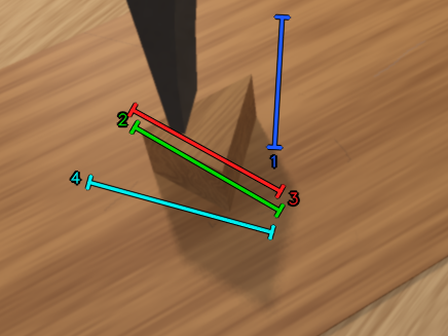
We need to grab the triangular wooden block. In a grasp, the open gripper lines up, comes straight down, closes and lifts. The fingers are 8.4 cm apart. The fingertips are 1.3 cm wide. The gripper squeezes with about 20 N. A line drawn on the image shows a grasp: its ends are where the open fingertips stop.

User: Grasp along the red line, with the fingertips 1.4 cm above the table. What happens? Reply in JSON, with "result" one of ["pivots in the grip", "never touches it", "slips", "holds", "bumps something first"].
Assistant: {"result": "holds"}
